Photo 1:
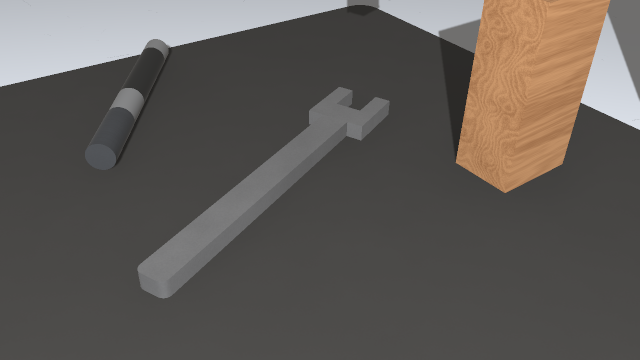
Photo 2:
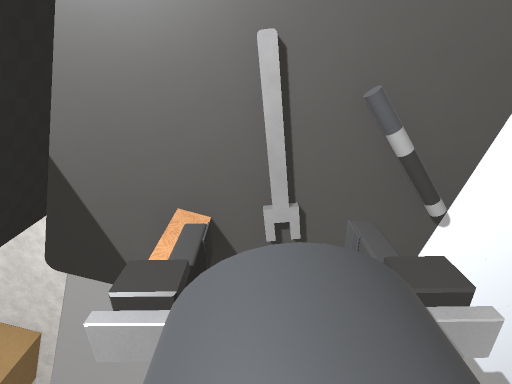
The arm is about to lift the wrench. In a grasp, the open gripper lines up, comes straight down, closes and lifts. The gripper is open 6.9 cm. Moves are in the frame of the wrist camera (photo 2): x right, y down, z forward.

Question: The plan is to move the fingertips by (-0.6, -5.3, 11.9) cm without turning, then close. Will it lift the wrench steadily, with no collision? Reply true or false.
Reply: true

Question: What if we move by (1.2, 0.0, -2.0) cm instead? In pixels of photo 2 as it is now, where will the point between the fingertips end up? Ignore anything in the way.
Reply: (309, 244)

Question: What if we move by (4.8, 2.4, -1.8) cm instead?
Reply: (387, 296)

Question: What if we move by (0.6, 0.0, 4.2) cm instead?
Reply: (282, 227)

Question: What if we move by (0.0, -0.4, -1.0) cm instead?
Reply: (279, 231)
